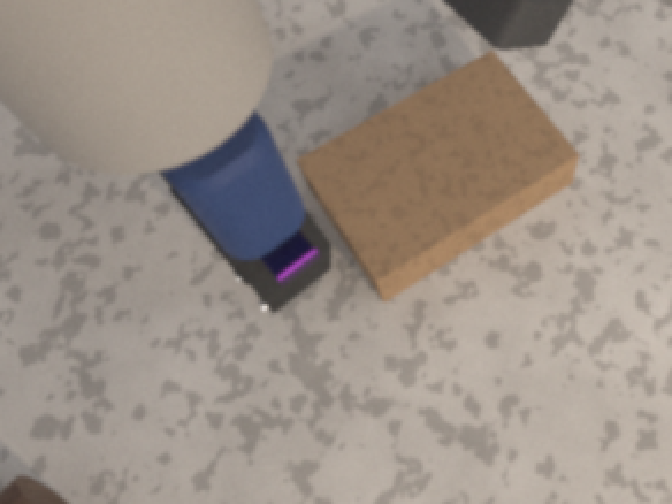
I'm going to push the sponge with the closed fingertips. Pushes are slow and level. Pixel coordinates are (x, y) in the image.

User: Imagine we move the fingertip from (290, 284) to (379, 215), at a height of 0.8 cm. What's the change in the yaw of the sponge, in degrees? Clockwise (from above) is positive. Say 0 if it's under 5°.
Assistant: 0
